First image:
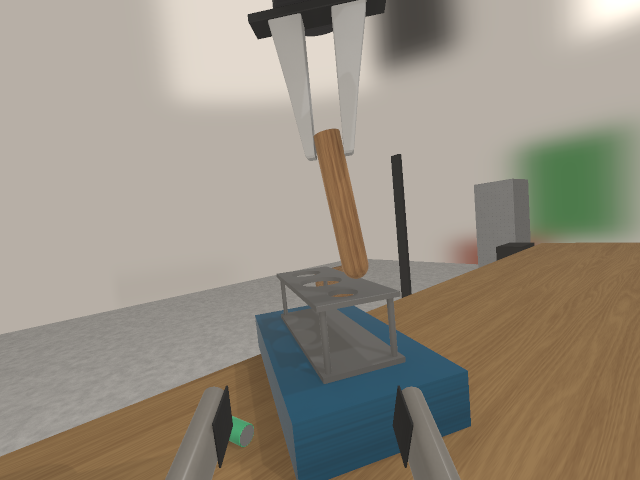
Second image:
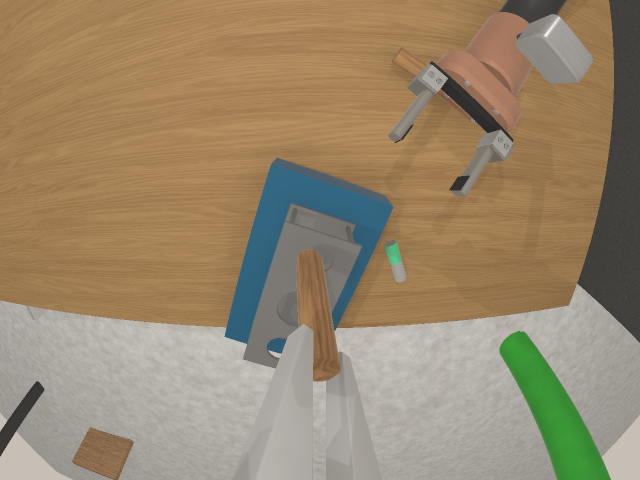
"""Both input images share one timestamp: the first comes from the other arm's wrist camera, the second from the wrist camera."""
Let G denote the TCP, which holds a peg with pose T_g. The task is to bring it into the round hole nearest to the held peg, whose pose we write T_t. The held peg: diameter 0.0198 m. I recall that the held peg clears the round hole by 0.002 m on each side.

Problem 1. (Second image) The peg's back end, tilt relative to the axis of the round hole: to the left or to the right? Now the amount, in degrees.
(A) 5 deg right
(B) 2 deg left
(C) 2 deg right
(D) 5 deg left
A
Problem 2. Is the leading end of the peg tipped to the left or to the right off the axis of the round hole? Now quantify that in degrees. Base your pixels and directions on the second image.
Left, 5 deg
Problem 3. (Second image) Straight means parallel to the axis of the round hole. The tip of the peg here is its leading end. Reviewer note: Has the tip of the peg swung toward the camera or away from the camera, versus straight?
The tip has swung 5° toward the camera.
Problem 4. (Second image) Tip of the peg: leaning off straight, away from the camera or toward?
Toward
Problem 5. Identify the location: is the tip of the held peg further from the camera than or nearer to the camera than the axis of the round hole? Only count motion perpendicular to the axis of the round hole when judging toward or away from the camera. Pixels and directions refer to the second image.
Nearer
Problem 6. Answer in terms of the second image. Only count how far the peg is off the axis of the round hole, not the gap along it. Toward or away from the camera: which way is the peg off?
Toward the camera
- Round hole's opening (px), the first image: (342, 292)
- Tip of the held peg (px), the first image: (358, 278)
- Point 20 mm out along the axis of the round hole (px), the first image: (340, 267)
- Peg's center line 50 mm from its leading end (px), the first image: (343, 213)
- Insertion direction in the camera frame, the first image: [0.10, 0.99, 0.08]
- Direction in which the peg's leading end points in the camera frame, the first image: [0.22, 0.97, 0.05]
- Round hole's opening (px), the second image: (318, 260)
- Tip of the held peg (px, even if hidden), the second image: (308, 255)
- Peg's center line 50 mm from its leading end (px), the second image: (312, 296)
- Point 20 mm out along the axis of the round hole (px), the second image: (318, 272)
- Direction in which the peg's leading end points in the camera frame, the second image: [-0.08, -0.48, 0.87]
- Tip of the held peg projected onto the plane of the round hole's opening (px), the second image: (309, 249)
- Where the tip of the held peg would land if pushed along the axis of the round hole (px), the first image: (359, 292)
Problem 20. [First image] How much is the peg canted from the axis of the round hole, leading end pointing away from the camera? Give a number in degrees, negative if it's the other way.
-1
